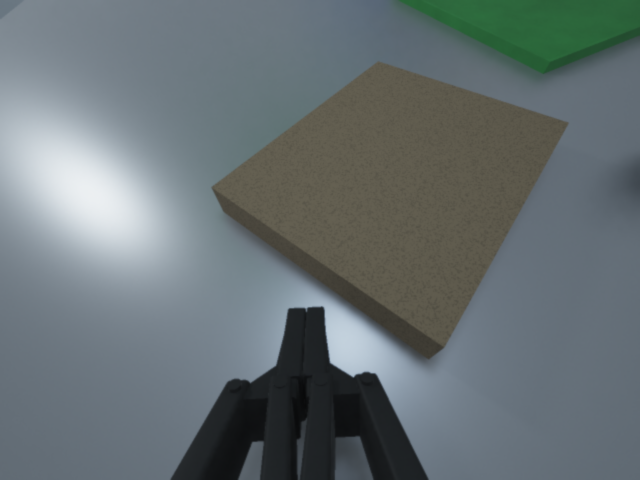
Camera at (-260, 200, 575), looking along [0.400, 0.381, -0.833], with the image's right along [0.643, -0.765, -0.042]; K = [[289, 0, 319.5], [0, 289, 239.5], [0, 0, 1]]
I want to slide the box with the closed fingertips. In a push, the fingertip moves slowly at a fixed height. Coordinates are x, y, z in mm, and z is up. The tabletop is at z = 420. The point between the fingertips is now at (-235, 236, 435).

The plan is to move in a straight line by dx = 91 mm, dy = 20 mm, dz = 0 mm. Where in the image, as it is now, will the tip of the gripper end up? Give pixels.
(378, 196)

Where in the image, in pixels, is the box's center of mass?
(396, 167)

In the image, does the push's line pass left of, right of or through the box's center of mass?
Through it

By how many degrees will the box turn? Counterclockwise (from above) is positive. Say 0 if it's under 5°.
0
